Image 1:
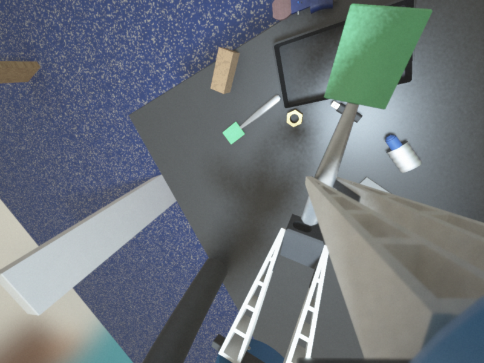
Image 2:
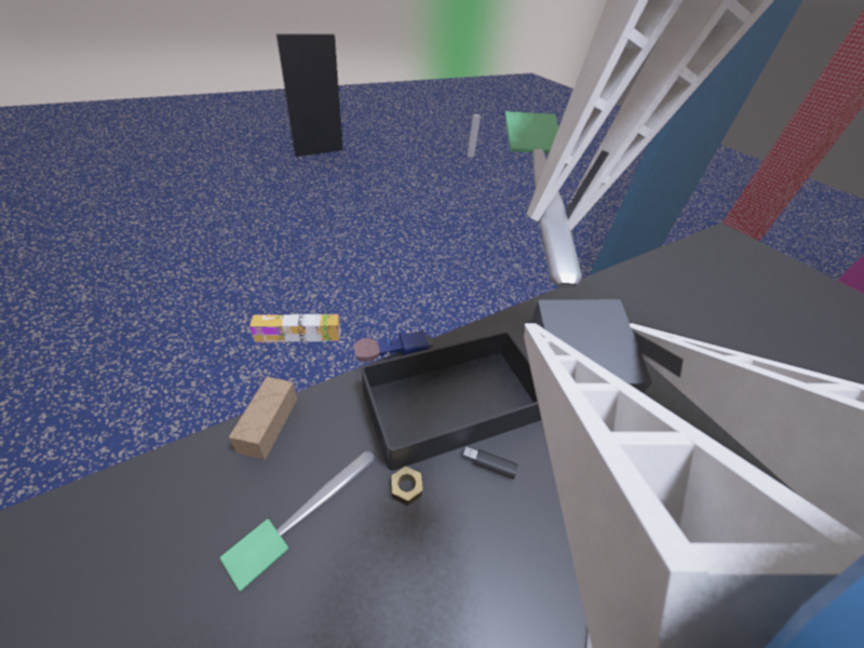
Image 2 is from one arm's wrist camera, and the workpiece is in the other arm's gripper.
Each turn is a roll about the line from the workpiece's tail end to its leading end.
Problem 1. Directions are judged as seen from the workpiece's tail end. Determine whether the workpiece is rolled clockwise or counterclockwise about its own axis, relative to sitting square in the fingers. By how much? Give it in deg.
25° clockwise
